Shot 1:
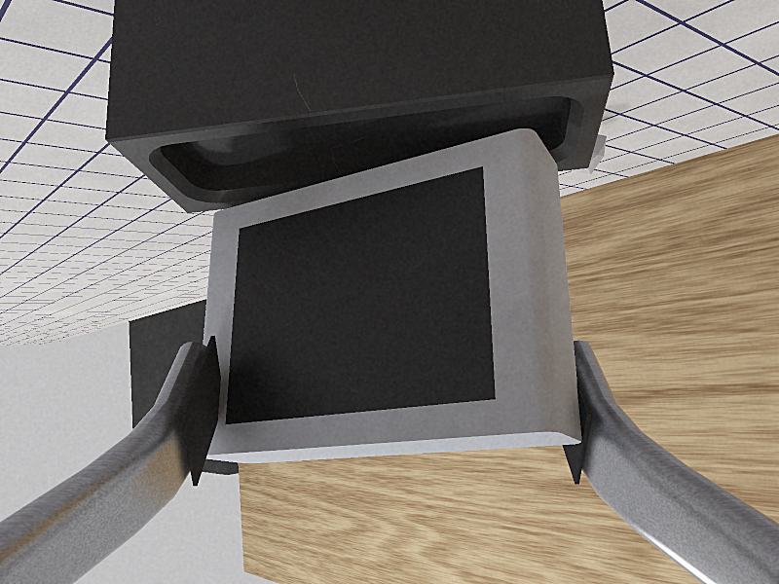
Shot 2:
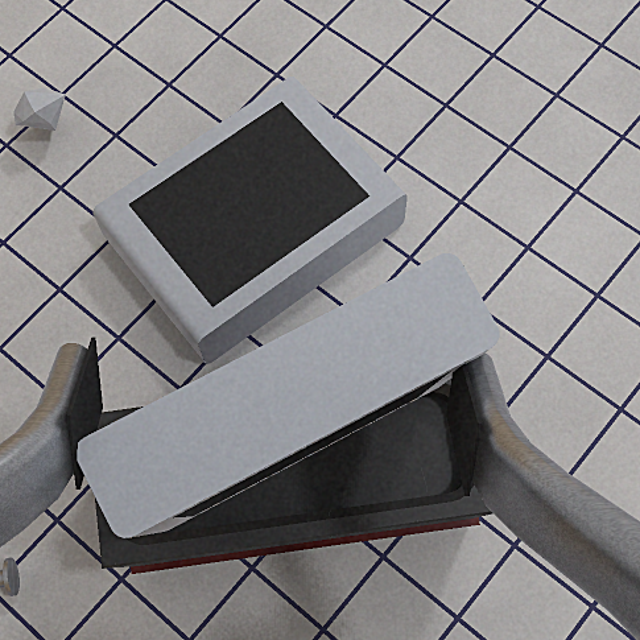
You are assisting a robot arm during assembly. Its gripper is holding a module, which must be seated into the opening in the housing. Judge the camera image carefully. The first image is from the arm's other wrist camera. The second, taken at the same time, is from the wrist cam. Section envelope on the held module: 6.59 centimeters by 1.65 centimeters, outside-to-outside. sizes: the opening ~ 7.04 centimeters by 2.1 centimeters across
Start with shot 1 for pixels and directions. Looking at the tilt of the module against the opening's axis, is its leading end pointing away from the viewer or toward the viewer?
Away
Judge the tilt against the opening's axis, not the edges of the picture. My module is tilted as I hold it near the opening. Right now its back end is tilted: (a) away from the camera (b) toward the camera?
b
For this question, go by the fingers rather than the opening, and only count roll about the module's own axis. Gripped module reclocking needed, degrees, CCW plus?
-29°
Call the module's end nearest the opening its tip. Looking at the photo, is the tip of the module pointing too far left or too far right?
It's pointing too far right.
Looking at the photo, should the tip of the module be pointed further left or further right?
It should be pointed further left.
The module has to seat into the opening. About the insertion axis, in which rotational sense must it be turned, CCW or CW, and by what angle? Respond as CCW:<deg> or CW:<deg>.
CW:20
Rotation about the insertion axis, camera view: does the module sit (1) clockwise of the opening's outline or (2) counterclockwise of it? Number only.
2
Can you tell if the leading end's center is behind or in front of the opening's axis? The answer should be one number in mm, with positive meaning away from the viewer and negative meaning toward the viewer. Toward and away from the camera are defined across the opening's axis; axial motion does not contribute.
7.9
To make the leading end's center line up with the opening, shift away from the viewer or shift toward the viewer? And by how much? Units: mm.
Toward, 7.9 mm
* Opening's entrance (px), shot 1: (366, 156)
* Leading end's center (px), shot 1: (373, 193)
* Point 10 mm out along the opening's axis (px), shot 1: (368, 208)
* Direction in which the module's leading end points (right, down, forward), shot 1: [0.00, -0.95, 0.32]
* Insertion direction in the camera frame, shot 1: [-0.05, -0.96, 0.28]
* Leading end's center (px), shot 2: (286, 421)
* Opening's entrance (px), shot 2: (291, 462)
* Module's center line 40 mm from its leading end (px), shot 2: (289, 397)
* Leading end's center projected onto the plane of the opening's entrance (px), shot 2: (287, 423)
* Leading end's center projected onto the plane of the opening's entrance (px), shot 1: (372, 175)
